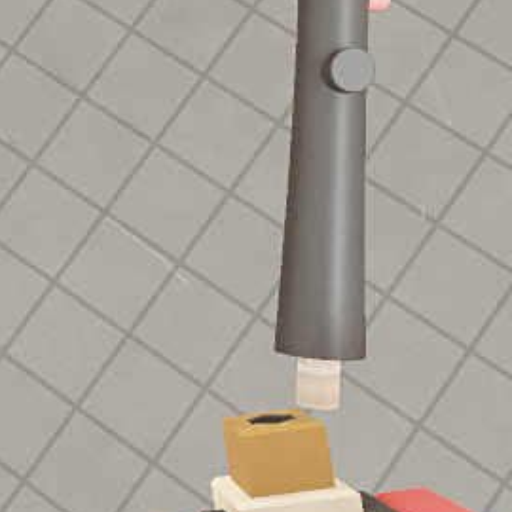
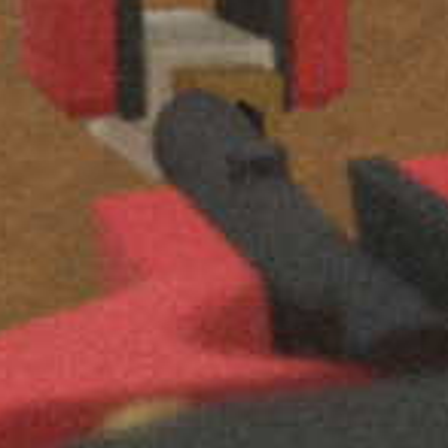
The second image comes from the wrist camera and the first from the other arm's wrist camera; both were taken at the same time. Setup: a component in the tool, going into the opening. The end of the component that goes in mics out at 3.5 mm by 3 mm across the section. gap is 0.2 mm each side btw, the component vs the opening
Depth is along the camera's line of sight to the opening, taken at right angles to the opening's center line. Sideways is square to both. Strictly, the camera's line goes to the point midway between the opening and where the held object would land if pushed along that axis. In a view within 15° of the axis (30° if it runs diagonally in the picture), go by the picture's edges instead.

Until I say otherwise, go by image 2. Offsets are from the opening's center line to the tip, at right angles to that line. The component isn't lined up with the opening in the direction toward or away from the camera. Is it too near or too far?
Too near
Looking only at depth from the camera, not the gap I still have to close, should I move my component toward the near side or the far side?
Toward the far side.
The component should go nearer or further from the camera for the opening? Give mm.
Further, 3 mm.
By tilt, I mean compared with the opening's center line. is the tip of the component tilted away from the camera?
yes
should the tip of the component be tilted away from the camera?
no
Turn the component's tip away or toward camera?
toward
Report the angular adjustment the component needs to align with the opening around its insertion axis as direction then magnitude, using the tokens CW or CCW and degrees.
CW 6
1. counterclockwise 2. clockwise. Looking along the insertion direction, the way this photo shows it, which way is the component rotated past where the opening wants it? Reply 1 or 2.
1
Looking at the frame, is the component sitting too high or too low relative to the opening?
Too low
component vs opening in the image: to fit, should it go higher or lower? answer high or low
high
